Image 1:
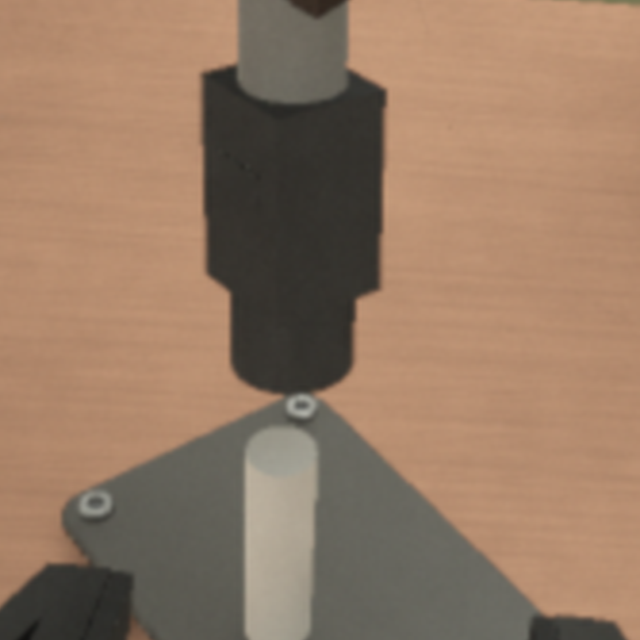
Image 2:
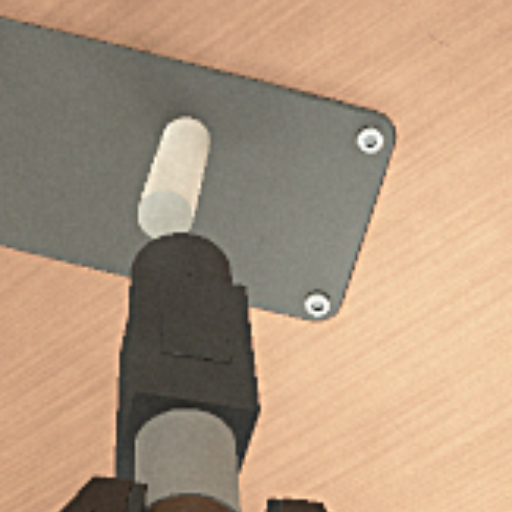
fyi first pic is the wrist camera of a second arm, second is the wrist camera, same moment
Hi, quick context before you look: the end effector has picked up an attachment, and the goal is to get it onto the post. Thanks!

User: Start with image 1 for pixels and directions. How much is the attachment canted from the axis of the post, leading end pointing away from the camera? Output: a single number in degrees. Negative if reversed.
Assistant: -8.1
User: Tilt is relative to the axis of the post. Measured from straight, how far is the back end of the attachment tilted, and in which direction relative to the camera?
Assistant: 8.1°, away from the camera
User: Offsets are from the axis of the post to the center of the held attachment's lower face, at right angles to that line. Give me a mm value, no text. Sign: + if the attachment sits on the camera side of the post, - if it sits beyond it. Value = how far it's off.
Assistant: -6.8
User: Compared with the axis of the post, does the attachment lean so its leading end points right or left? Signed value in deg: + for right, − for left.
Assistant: 1.2
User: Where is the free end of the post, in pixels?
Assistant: (281, 451)
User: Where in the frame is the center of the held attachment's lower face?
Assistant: (292, 361)
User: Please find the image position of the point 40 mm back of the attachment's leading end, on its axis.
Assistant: (293, 89)
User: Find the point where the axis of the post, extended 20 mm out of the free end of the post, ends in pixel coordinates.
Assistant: (284, 338)
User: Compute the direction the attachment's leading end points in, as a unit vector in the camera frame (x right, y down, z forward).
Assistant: [-0.06, 0.89, 0.46]
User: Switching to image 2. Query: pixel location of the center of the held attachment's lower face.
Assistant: (180, 275)
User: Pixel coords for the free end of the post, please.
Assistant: (165, 215)
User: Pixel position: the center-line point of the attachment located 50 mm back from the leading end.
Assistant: (187, 494)
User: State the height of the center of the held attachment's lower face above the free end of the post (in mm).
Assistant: 10.0 mm
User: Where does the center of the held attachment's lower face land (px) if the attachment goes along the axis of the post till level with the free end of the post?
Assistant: (186, 247)
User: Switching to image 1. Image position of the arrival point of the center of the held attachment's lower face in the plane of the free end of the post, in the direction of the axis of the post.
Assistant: (291, 416)
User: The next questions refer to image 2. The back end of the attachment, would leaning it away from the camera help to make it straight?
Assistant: No
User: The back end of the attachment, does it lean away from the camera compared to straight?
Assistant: Yes
